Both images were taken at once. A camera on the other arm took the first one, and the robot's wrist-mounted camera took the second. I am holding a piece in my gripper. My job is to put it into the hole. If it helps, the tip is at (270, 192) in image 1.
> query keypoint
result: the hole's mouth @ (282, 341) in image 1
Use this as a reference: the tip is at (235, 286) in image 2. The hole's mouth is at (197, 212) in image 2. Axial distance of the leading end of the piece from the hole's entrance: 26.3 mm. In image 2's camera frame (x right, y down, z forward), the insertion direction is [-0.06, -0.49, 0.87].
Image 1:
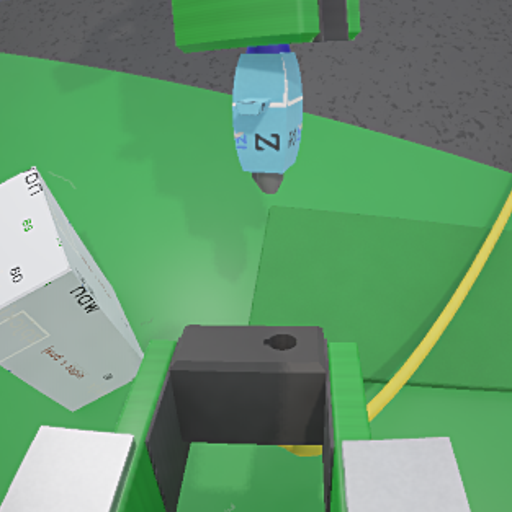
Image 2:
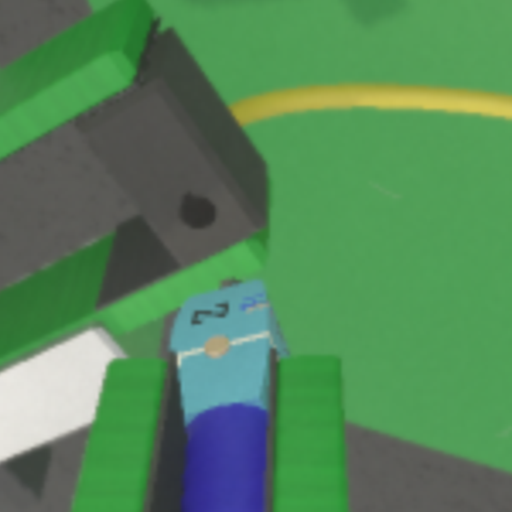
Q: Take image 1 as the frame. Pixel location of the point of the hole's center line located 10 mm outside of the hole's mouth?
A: (281, 295)
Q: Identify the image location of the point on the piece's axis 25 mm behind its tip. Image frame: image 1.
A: (268, 51)
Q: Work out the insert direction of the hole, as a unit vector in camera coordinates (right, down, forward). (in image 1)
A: [0.00, 0.91, 0.41]
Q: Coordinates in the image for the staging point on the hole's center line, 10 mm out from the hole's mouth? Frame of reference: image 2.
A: (193, 251)
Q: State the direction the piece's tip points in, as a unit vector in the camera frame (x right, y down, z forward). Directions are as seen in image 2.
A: [-0.06, -0.49, 0.87]
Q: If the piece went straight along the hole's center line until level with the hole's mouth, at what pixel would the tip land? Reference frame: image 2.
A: (240, 175)
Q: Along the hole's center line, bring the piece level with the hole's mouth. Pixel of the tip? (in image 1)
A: (273, 318)
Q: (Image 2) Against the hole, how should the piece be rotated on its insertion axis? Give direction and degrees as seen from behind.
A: Anticlockwise 14°
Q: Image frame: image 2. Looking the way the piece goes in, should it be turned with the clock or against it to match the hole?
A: Against it
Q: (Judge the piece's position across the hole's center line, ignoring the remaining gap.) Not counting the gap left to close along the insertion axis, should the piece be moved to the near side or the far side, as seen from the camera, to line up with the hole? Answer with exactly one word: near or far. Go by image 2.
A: far
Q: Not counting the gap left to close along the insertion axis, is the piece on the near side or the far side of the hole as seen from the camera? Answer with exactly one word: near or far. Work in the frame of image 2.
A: near
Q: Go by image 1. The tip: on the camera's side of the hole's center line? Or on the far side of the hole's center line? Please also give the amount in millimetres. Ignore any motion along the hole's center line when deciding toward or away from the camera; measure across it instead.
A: Far side, 8.4 mm
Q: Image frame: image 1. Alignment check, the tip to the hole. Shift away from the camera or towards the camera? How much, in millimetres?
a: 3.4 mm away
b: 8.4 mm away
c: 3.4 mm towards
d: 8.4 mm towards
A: d
